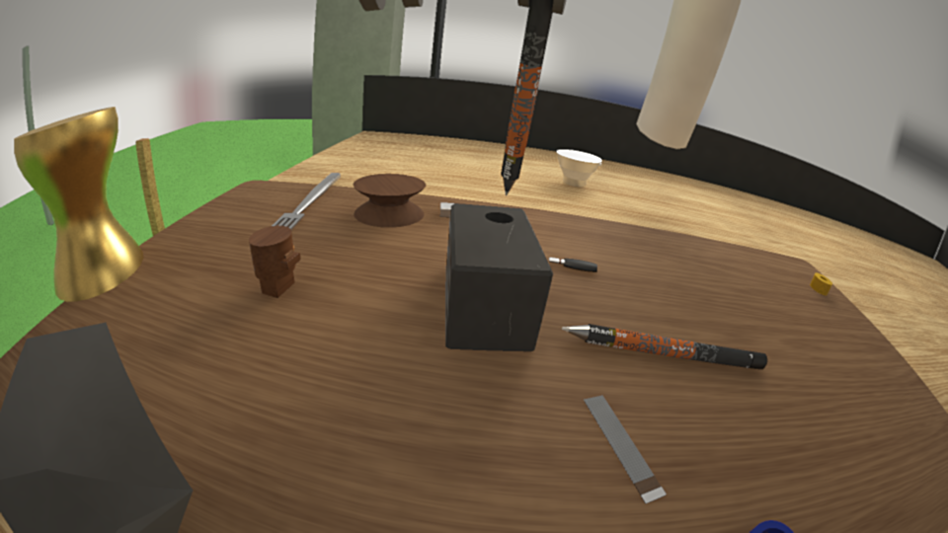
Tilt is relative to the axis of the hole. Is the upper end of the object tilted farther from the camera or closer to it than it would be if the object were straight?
closer
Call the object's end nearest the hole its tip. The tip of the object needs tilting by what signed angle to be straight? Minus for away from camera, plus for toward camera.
+19.4°
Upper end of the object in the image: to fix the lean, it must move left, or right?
left
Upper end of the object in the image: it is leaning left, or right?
right
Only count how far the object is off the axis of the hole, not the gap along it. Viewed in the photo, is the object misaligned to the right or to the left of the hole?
Right
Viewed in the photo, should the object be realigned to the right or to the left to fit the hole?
Left
